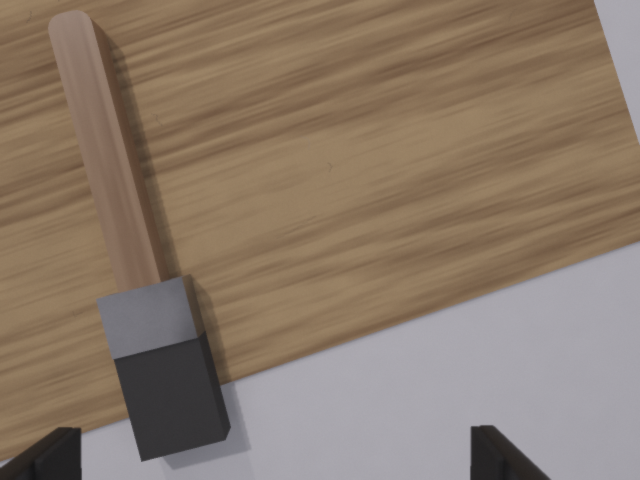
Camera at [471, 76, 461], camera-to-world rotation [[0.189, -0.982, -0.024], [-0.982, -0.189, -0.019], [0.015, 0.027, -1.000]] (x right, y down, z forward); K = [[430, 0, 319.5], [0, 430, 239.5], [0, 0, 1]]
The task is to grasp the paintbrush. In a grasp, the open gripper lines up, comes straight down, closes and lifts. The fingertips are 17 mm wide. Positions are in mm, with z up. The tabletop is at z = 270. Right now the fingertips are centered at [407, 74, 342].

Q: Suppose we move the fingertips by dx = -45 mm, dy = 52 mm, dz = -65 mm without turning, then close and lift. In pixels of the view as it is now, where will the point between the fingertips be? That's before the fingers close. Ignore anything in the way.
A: [150, 456]

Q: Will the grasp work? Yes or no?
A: No

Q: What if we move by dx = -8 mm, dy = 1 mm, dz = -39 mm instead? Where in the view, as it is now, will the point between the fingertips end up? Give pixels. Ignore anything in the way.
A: [278, 420]

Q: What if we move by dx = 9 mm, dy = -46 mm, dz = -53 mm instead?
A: [405, 385]

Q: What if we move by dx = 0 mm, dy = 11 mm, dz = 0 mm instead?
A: [240, 448]

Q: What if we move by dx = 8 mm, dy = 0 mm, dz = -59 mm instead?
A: [292, 361]
